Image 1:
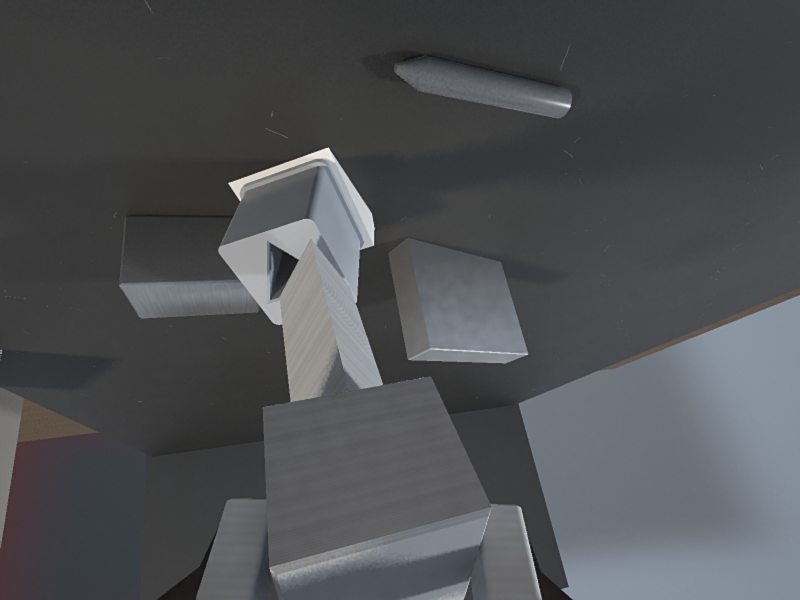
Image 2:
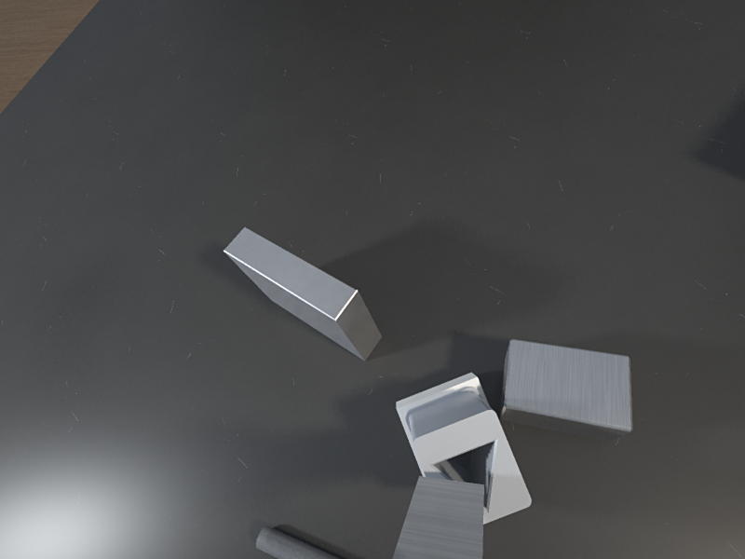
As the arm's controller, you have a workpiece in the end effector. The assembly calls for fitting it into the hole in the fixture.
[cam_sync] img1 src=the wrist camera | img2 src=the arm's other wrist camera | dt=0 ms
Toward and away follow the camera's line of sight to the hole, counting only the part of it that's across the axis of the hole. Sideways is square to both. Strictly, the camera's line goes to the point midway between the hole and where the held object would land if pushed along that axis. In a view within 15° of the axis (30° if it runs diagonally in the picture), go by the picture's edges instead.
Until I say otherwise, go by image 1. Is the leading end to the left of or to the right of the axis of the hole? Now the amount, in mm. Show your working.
Leading end at [314, 275], hole at [291, 277]
Gap along the axis ≈ 8.9 mm
Pushed straight in, it lands at [316, 262]
Its miss has a component of 21.4 px to the right
Scale that way ≈ 2.4 px/mm
Offset = 21.4 / 2.4 = 8.9 mm
=> 8.9 mm right
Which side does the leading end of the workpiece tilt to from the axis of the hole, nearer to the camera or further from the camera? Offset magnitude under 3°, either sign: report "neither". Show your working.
Leading end at [314, 275]
50 mm back along its center line: [333, 358]
If it were straight, that would be at [297, 373]
The difference has a component of 16.6 px nearer to the camera
At about 1.99 px/mm, that's 16.6 / 1.99 = 8.3 mm
Its tail end leans asin(8.3 / 50) = 10° that way, so its leading end points further from the camera
=> Further
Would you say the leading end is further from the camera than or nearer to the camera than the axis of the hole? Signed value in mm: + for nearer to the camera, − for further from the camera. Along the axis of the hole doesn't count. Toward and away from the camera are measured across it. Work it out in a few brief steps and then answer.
Image 1: leading end at [314, 275], hole at [291, 277]
Image 2: leading end at [451, 498], hole at [471, 472]
Let g be the gap along the axis, d the offset away from image 1's camera, and s the offset to the right in image 1
s ≈ 8.9 mm
In image 1 it looks -2.7 mm out along the axis: 0.65 g + 0.76 d - 0.03 s = -2.7
In image 2 it looks 5.9 mm out along the axis: 0.4 g - 0.7 d - 0.6 s = 5.9
Solving: g = 9.0 mm, d = -10.9 mm
=> +10.9
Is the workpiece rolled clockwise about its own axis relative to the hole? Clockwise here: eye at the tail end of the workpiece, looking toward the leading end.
Yes
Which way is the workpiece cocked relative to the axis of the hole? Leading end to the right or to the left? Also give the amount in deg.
12° left
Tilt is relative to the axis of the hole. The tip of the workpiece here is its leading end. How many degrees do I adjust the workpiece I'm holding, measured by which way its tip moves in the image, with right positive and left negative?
12°
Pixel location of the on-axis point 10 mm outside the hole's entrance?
[287, 292]
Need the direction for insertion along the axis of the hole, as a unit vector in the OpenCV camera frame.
[-0.04, -0.67, 0.74]
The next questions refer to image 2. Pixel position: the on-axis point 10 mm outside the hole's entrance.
[476, 480]
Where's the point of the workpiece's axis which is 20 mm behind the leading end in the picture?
[446, 525]
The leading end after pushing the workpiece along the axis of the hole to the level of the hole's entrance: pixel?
[448, 489]
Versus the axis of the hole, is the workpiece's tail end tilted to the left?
Yes
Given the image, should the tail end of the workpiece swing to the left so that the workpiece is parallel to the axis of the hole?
No
